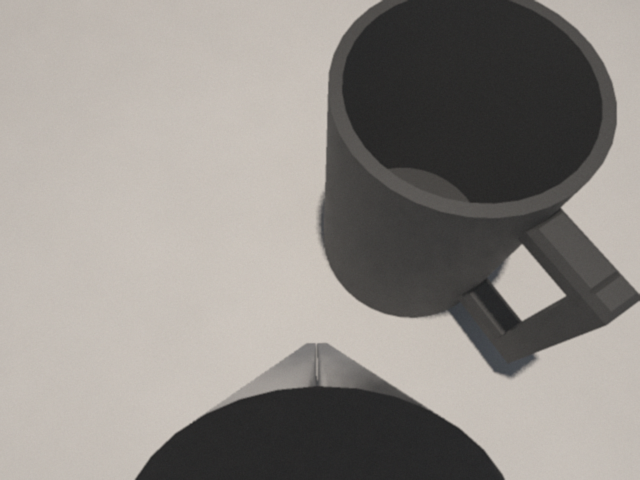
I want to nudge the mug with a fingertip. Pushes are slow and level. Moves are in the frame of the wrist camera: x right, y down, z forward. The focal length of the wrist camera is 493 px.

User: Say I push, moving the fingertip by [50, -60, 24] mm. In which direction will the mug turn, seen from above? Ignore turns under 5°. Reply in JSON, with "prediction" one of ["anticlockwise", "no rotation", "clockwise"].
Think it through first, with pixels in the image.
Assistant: The push goes from [316, 353] to [476, 144].
In the image, it goes mostly up.
The center of mass is at [437, 204]. Projected to the push's height, it's at [451, 176].
The push's line passes through the center of mass.
Pushing up, through the center of mass, slides it with almost no turn.
Answer: {"prediction": "no rotation"}

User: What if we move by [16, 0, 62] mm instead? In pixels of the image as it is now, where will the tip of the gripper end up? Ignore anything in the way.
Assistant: [357, 316]

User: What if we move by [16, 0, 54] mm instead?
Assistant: [361, 320]

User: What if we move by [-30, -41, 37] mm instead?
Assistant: [229, 207]

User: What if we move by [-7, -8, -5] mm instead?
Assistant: [290, 324]
